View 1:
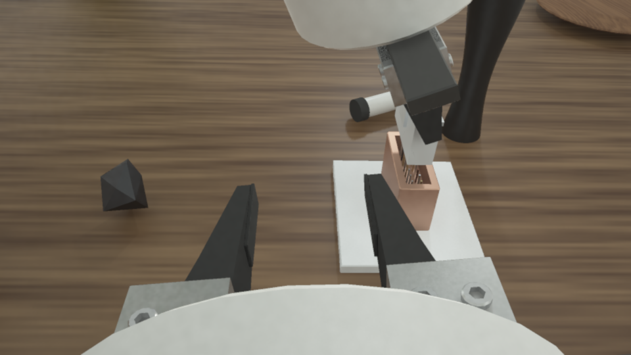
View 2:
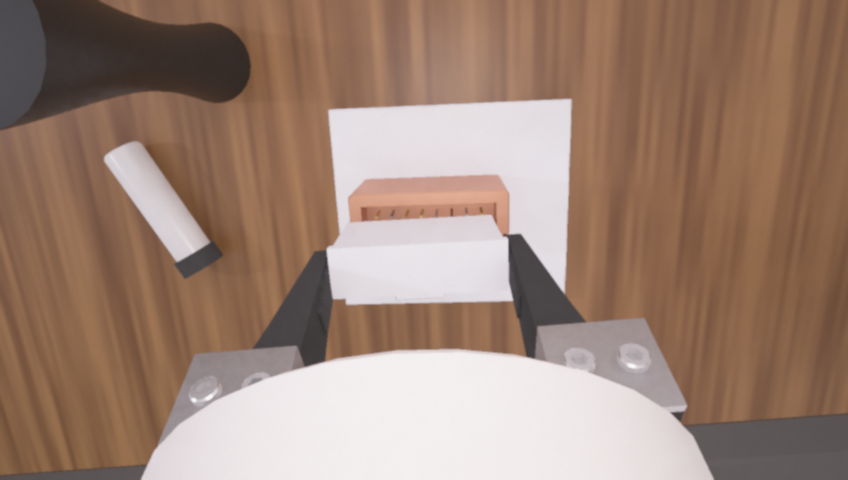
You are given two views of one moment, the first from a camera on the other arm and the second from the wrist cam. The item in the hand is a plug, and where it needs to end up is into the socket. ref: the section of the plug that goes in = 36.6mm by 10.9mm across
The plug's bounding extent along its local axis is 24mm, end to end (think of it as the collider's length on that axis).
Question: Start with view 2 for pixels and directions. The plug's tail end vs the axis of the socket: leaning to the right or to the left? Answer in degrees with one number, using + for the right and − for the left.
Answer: 2

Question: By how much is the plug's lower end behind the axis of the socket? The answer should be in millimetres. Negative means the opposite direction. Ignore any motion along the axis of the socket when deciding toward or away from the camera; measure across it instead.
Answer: 1

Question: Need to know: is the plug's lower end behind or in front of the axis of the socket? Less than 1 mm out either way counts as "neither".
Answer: behind

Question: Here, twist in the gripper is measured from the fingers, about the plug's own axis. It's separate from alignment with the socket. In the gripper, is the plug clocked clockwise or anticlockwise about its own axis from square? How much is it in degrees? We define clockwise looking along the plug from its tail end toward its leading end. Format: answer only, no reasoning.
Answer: clockwise, 2 degrees

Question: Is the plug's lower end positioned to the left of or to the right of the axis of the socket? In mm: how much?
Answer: left, 2 mm

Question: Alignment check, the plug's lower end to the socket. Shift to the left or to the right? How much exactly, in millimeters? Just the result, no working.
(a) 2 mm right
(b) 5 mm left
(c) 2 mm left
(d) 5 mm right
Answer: a
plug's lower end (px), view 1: (412, 139)
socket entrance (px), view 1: (412, 158)
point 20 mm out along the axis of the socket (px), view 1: (419, 123)
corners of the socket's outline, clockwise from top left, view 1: (394, 135), (417, 135), (431, 184), (406, 183)
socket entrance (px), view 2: (428, 225)
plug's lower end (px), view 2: (420, 239)
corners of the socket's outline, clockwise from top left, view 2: (360, 206), (496, 202), (496, 242), (363, 246)
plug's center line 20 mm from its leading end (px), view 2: (418, 263)
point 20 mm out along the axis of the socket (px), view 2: (425, 246)
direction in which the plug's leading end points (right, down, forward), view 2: [0.01, -0.28, 0.96]
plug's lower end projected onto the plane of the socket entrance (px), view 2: (422, 229)
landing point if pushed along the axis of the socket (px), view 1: (409, 155)

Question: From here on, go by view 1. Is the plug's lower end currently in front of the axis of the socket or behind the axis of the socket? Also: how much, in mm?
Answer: behind, 1 mm

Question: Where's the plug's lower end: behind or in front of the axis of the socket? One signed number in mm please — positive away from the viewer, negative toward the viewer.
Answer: 1
